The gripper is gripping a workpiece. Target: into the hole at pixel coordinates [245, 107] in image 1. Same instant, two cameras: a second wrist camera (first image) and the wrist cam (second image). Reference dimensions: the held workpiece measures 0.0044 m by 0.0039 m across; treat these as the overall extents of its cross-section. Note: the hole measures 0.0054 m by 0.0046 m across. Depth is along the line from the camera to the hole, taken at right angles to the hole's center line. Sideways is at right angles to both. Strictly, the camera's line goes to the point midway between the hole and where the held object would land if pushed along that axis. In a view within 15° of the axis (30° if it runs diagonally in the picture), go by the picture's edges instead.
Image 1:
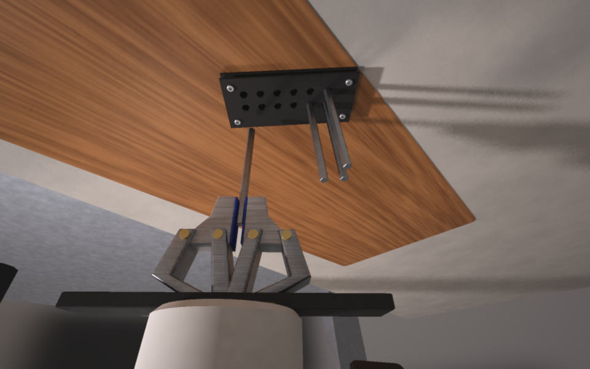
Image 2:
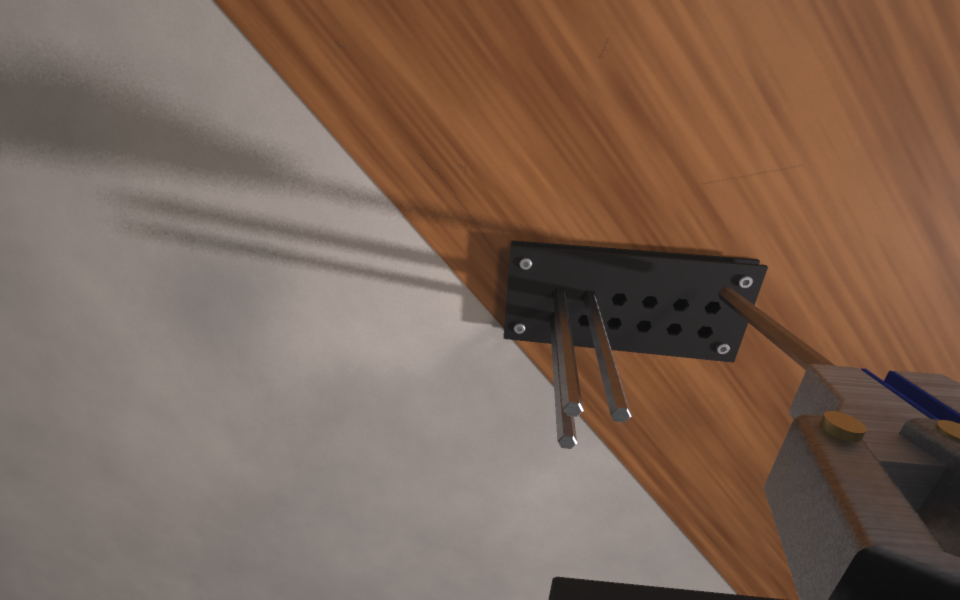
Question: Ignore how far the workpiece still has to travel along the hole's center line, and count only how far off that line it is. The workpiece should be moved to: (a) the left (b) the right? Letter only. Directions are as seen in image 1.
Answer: a
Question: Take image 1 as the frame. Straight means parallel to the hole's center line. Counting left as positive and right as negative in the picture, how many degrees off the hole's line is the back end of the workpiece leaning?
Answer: 4°
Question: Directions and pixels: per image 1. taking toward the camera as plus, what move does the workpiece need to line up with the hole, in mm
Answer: +9.2 mm
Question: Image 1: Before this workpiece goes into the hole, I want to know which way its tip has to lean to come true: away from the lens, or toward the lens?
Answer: Away from the lens
